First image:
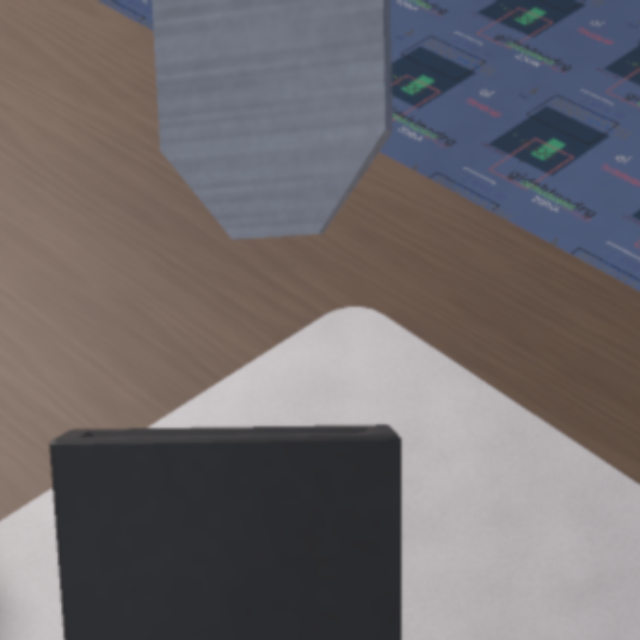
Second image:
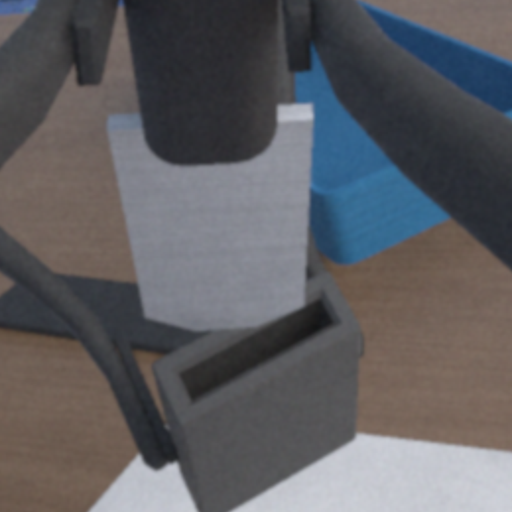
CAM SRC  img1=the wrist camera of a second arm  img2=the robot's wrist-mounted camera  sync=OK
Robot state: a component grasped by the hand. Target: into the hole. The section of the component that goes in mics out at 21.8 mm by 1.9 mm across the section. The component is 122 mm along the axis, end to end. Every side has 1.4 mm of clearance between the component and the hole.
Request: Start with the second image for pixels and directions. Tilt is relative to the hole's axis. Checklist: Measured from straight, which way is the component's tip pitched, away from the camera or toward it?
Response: The tip is pitched 2° away from the camera.

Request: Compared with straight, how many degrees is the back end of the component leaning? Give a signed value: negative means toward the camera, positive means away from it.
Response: -2°

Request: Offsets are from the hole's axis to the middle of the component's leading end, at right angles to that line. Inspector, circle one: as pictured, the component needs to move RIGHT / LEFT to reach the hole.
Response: Right

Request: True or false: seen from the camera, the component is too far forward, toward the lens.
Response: True

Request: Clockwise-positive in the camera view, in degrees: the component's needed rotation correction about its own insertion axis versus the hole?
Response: -24°

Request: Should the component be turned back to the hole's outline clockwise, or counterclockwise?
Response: counterclockwise

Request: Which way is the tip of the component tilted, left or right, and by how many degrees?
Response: Left, 2 degrees

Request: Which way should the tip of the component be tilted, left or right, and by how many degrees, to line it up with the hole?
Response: Right, 2 degrees

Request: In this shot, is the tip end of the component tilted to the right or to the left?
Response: It's tilted to the left.
